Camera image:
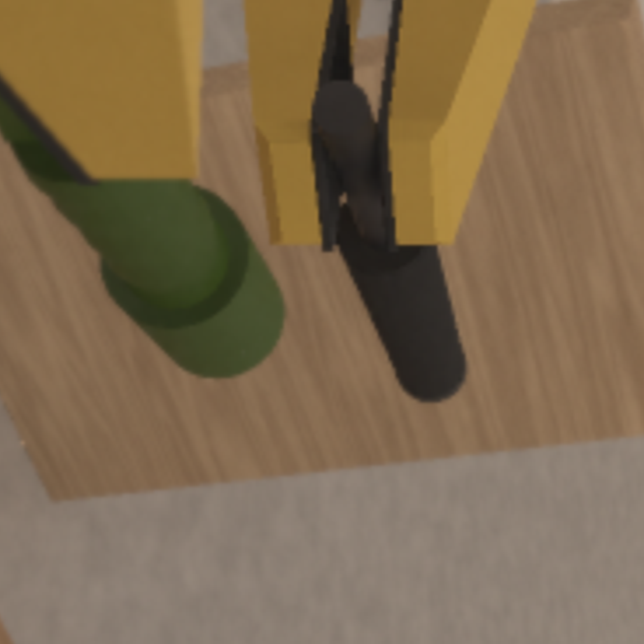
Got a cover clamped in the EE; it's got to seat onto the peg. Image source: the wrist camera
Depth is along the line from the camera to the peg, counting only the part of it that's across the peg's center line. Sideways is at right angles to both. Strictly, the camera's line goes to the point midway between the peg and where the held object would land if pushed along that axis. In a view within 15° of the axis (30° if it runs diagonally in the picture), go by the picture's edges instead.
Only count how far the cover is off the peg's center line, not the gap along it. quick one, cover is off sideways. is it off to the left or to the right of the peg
to the left
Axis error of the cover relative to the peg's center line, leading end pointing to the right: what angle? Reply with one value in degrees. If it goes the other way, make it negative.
-1
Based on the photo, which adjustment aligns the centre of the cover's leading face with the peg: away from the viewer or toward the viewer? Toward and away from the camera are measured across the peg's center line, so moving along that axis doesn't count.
Away
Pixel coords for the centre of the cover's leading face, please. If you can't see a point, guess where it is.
(219, 314)
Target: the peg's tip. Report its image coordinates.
(340, 107)
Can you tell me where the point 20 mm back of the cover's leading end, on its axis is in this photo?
(180, 263)
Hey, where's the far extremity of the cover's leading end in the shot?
(190, 258)
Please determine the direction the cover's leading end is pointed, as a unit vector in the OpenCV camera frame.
[0.03, 0.16, 0.99]
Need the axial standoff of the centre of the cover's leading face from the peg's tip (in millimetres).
3 mm
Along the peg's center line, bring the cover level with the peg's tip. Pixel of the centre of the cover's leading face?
(224, 321)
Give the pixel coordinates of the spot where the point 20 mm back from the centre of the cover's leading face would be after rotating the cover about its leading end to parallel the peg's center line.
(179, 267)
